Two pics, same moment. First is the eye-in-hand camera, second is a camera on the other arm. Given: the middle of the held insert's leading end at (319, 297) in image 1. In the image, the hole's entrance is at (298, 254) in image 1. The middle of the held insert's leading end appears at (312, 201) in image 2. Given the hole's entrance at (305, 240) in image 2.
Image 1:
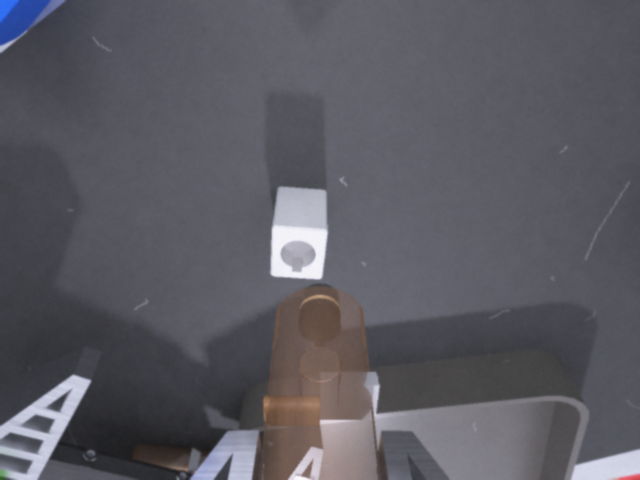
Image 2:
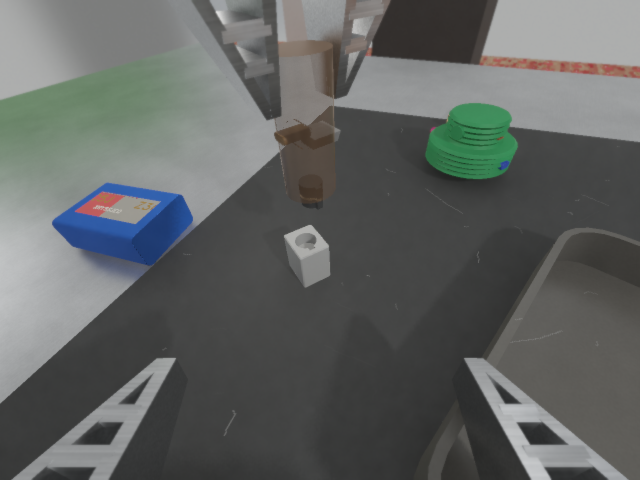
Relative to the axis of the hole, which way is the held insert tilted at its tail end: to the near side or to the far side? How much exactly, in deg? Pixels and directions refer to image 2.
0.0°
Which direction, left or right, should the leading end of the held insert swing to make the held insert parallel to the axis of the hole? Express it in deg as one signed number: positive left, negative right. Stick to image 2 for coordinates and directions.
0.0
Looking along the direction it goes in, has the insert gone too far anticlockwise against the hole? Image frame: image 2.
Yes
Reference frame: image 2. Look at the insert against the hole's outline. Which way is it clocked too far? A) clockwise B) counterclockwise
B
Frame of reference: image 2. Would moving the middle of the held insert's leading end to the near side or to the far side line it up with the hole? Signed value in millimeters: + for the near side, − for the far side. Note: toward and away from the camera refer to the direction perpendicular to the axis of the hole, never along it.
3.5
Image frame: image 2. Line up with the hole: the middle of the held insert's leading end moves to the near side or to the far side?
Near side
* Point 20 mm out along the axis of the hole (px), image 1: (294, 317)
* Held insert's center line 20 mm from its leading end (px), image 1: (319, 378)
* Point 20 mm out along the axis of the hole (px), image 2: (300, 198)
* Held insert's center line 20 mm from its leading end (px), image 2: (307, 149)
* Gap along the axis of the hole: 15.5 mm
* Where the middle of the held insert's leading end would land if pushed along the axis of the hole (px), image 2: (315, 233)
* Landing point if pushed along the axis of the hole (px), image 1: (319, 250)
